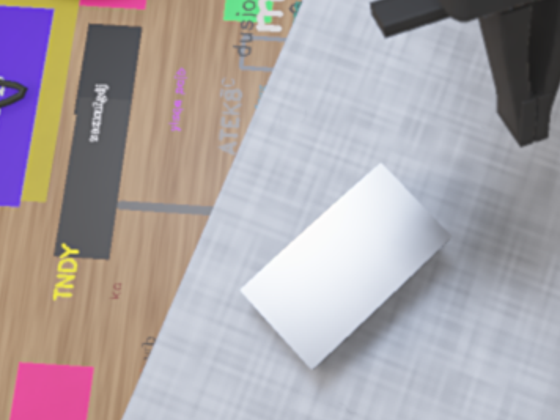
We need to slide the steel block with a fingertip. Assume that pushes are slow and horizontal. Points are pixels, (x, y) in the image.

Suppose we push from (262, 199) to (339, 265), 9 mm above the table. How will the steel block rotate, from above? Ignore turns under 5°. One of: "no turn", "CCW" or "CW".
no turn
